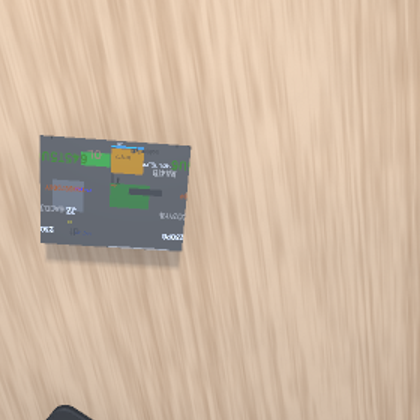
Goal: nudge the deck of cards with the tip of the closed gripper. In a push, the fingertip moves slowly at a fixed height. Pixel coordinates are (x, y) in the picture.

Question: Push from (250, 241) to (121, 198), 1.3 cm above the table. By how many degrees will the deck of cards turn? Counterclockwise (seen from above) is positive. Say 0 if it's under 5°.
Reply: 0

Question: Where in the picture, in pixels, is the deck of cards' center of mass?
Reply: (114, 195)

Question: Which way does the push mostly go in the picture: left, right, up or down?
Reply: left
